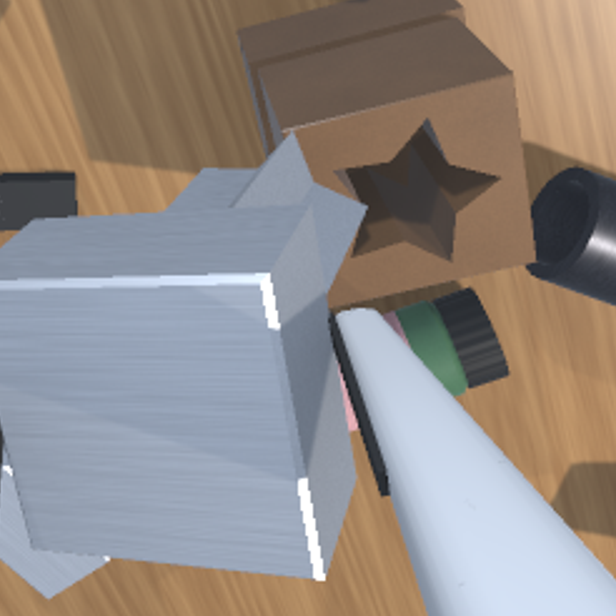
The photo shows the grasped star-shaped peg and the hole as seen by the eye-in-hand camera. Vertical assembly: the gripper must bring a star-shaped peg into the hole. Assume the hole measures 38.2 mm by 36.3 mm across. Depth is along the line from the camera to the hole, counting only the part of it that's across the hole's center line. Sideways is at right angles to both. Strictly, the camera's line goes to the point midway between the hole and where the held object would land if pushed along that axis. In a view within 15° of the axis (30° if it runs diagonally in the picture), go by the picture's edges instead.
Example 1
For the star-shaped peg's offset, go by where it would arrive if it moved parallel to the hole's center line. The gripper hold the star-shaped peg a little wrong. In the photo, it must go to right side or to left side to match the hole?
Right side

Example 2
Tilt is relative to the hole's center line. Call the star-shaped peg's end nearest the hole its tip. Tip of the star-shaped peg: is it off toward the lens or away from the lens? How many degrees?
Away from the lens, 14°

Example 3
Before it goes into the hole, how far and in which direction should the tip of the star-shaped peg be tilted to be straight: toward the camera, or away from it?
14° toward the camera

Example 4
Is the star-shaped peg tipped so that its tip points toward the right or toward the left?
Its tip points toward the right.

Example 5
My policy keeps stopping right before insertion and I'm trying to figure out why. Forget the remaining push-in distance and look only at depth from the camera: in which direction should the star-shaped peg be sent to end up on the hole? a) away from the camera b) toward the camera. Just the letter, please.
a

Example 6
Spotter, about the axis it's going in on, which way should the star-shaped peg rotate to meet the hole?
Counterclockwise

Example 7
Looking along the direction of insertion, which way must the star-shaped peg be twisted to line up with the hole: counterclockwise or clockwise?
counterclockwise

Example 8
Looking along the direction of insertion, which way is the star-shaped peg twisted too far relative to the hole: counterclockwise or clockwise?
clockwise
